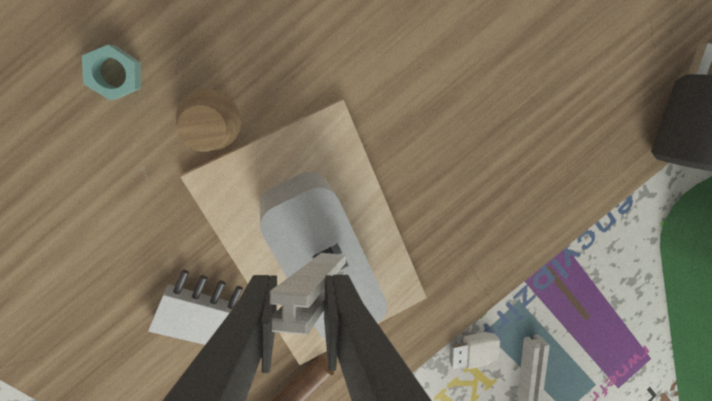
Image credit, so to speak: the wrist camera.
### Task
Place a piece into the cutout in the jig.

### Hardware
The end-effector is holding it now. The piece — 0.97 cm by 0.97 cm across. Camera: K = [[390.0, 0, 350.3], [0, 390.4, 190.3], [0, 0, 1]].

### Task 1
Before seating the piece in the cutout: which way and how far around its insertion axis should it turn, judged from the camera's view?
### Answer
counterclockwise 27°

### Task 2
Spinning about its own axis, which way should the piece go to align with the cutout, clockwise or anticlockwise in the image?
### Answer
It should go anticlockwise.

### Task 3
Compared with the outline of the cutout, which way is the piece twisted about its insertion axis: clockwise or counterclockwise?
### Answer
It's twisted clockwise.

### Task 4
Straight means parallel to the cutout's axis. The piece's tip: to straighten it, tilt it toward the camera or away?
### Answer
Toward, by 24°.

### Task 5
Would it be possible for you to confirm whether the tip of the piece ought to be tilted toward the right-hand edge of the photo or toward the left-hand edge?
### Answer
It ought to be tilted toward the left-hand edge.

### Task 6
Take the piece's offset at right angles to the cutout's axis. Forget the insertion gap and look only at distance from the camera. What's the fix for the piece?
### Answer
Move it toward the camera.

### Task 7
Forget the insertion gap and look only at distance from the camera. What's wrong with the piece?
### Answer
Too far from the camera.
